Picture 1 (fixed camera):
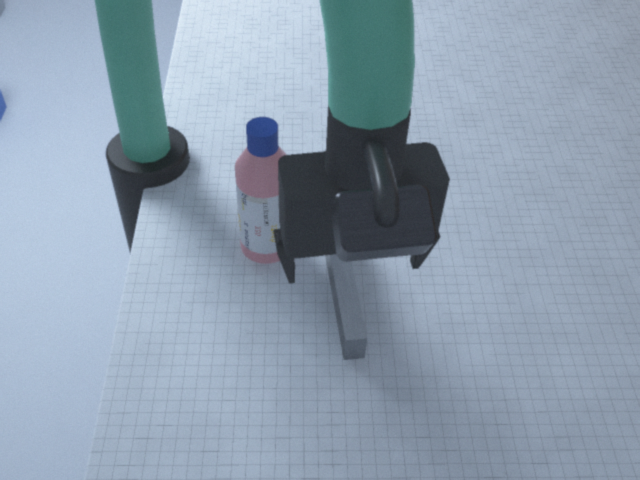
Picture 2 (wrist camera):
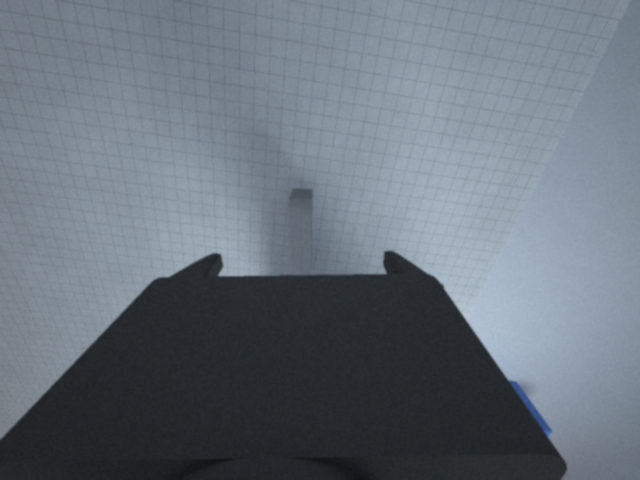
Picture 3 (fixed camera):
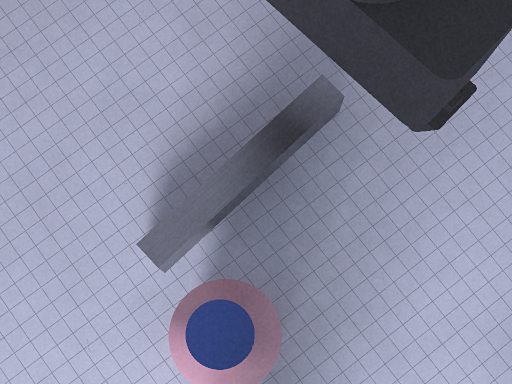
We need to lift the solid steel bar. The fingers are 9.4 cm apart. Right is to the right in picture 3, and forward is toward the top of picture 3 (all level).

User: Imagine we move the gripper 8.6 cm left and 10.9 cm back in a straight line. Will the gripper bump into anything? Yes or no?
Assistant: Yes
